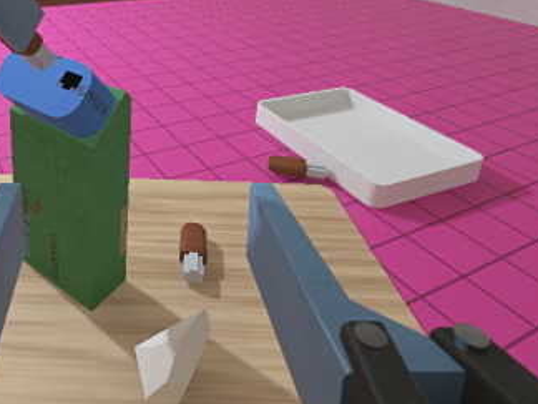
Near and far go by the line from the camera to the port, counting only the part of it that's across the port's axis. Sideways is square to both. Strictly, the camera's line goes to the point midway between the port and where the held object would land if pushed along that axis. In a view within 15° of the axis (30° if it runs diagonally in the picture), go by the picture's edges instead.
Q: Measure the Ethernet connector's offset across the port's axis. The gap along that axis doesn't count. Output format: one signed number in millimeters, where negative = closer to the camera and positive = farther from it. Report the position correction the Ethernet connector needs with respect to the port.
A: -10.3
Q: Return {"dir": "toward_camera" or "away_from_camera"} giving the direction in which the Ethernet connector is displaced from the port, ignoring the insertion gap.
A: {"dir": "away_from_camera"}
